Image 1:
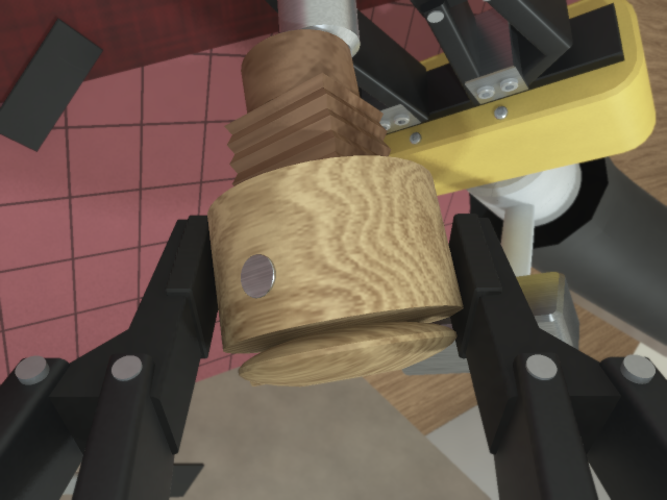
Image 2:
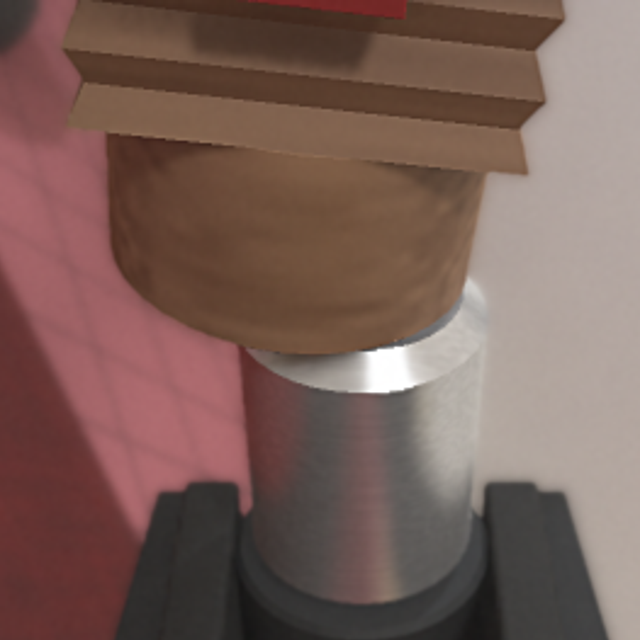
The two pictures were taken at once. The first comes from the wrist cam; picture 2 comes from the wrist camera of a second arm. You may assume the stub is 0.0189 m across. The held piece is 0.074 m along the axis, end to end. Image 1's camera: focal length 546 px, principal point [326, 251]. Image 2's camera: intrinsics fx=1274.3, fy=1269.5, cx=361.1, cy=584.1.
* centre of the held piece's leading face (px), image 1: [296, 64]
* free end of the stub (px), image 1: [321, 55]
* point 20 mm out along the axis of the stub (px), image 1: [327, 135]
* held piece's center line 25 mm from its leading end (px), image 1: [313, 160]
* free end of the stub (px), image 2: [361, 289]
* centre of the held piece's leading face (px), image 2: [290, 246]
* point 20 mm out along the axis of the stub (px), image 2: [361, 14]
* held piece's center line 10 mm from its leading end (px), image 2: [301, 119]
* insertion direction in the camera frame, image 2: [0.00, 0.67, 0.74]
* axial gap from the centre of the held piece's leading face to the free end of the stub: 1.6 mm
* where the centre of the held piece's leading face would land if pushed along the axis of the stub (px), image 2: [291, 265]
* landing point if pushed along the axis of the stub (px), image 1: [295, 58]
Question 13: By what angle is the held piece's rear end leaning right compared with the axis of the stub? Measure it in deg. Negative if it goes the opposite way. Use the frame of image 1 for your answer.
5
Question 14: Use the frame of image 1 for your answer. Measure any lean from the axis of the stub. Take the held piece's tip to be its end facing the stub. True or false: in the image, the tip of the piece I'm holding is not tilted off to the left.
False
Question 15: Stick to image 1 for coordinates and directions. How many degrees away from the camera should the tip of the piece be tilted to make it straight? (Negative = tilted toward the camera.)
-4°
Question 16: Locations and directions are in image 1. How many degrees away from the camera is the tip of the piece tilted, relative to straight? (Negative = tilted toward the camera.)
4°
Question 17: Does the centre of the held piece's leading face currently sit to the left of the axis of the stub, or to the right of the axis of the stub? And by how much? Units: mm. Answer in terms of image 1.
left, 6.0 mm
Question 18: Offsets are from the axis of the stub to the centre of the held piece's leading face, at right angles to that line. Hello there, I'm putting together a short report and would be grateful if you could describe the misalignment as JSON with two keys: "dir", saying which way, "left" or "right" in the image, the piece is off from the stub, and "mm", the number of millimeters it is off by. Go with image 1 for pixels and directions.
{"dir": "left", "mm": 6.0}
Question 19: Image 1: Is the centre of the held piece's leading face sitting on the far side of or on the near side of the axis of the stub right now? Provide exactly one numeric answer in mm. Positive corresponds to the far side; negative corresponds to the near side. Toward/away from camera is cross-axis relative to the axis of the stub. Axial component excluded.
0.4
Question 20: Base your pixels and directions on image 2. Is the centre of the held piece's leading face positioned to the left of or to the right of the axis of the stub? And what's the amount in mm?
left, 5.1 mm
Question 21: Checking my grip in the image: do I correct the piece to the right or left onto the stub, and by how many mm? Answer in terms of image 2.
Right, 5.1 mm
